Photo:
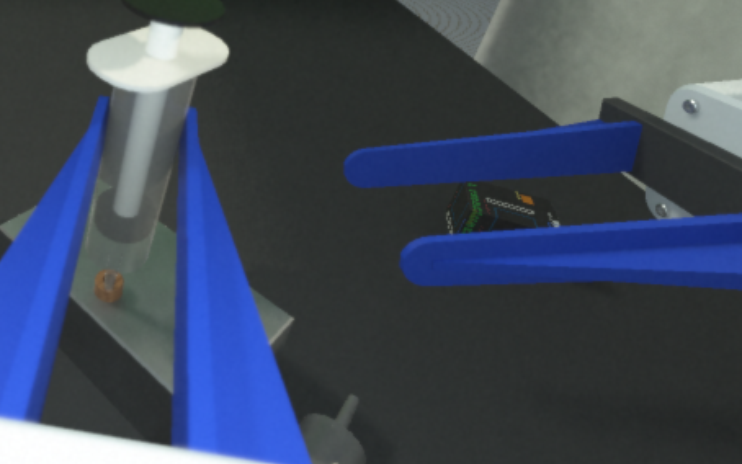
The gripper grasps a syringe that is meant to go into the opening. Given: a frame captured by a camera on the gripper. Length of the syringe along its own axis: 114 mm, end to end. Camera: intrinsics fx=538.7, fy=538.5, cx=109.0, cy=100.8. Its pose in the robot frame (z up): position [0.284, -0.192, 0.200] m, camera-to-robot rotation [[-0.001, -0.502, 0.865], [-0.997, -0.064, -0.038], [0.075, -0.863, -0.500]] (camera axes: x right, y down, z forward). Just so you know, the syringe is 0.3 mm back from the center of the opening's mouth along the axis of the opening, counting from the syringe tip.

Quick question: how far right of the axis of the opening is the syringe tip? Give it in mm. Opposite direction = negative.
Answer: -0.1
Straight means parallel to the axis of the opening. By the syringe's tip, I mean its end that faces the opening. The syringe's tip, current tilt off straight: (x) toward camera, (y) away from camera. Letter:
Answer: y
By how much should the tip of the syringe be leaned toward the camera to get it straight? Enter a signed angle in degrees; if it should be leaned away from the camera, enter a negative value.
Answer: 3°
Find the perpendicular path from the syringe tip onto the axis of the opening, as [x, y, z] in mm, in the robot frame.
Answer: [3.4, -0.4, 0.0]
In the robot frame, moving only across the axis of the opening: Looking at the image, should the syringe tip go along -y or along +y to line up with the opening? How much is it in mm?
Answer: -y, 0.4 mm
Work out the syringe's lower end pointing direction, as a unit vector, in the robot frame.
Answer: [0.06, 0.07, -1.00]
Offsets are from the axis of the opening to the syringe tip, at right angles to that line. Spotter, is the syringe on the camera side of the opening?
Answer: Yes
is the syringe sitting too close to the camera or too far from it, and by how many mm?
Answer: too close to the camera, 3.4 mm
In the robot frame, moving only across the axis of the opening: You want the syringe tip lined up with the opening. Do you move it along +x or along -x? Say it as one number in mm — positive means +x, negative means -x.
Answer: 3.4
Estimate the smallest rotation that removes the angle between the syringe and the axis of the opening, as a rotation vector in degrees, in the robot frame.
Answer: [-4, 4, 0]
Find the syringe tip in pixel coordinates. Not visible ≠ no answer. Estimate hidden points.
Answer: (108, 286)
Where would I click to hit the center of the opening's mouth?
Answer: (109, 279)
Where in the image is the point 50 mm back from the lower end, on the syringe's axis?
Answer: (131, 185)
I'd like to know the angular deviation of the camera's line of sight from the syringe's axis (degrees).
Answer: 38 degrees
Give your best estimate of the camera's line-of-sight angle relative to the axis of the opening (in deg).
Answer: 42 degrees
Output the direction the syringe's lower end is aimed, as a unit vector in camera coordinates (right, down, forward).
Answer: [-0.14, 0.82, 0.55]
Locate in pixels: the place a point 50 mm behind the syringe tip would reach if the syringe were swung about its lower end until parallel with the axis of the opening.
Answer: (120, 178)
